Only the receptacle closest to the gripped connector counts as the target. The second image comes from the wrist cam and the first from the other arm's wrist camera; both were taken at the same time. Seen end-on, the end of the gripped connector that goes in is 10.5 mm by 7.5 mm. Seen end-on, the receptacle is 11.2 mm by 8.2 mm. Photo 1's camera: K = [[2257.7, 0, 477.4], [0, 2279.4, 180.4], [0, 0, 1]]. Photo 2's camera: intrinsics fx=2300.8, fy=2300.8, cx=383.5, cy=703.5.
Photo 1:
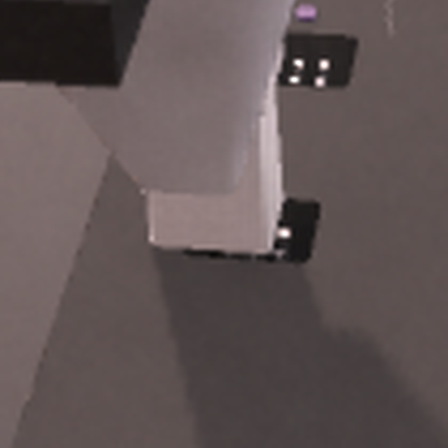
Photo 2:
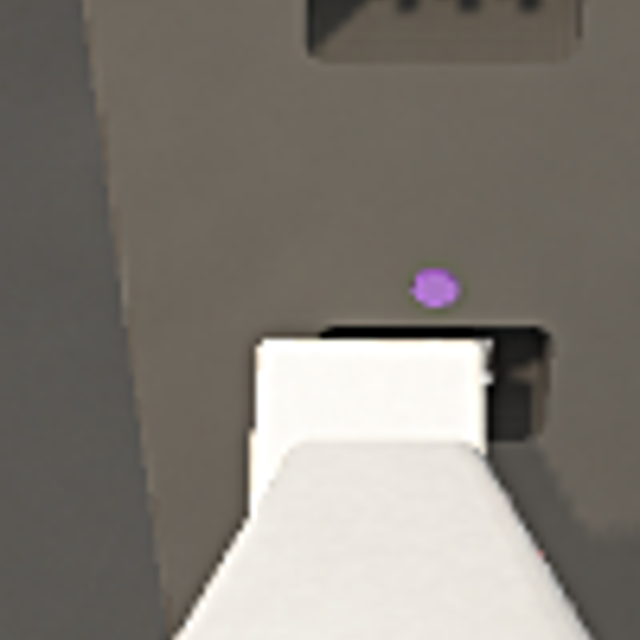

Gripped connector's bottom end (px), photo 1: (217, 222)
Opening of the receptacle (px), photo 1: (252, 227)
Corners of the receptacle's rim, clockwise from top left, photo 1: (197, 191), (323, 201), (308, 264), (178, 255)
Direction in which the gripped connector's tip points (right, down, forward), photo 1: [0.00, 0.75, 0.66]
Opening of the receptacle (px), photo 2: (433, 385)
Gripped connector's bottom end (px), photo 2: (370, 388)
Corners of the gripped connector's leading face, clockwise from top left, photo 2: (258, 335), (483, 337), (477, 438), (265, 437)
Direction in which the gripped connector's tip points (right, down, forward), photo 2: [0.01, -0.84, 0.54]
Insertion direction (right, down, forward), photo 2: [0.00, -0.83, 0.55]
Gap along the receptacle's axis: 0.3 mm
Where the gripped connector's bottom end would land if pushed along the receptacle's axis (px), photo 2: (370, 384)
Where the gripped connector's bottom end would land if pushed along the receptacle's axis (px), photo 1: (217, 224)
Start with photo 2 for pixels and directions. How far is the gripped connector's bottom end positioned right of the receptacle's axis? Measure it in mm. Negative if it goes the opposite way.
-3.0
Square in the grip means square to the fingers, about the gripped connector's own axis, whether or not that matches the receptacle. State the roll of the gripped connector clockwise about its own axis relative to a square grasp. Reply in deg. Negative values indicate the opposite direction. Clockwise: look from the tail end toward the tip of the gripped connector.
0.0
